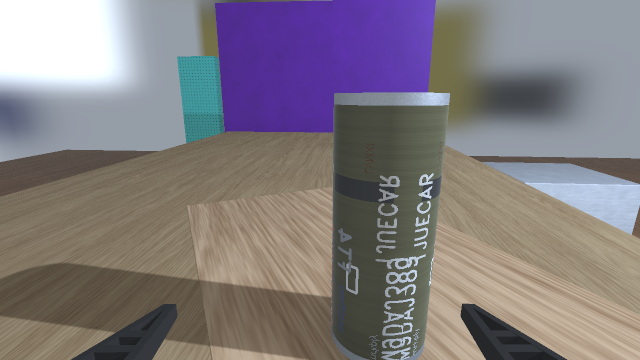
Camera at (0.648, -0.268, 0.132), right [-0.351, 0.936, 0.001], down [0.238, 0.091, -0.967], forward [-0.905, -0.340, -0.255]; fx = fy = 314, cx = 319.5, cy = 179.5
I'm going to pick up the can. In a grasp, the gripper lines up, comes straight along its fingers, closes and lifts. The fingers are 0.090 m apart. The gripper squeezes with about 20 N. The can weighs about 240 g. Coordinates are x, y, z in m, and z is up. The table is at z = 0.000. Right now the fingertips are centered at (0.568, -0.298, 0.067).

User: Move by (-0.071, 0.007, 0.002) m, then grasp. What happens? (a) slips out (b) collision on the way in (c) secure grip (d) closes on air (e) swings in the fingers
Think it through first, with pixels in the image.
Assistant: Open fingertips: (292, 225) and (467, 225)
Their height above the table: 0.069 m
Way in: clear.
The fingers overlap it by 0.022 m from their tips.
Width at the pads: 0.050 m
Once gripped, the pads press on it about 10° from head-on.
Weight: about 240 g
Center of mass: (382, 224)
The pads can hold that.
Answer: c

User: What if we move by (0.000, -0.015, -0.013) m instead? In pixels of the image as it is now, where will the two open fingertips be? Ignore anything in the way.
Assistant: (146, 332) and (407, 332)

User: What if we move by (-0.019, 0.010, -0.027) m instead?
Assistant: (243, 346) and (478, 346)

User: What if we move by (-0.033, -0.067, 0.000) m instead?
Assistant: (122, 236) and (307, 236)
